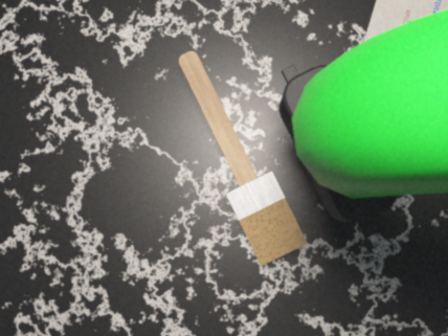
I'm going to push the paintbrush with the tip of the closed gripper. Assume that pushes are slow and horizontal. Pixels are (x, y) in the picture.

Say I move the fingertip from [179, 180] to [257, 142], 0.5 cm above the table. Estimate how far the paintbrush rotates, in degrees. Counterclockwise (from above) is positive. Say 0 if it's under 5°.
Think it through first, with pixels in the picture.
In the picture, it goes mostly right.
The center of mass is at [245, 175].
The push's line passes above the center of mass.
Pushing right, above the center of mass, turns it clockwise.
Answer: -25
